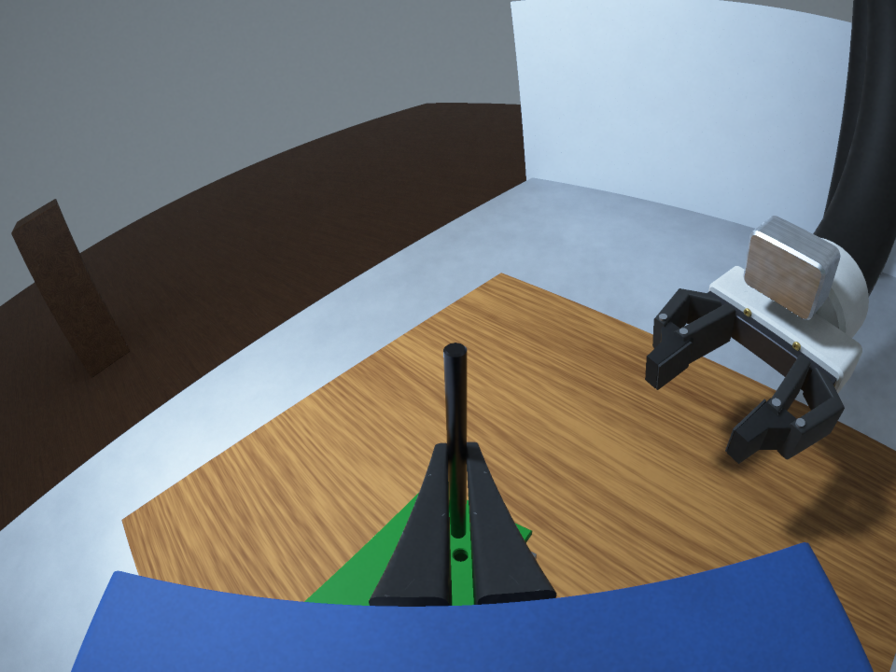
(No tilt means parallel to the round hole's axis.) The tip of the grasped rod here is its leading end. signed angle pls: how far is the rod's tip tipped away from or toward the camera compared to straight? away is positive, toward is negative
+4.1°
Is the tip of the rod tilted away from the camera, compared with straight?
Yes
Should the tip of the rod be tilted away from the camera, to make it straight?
No
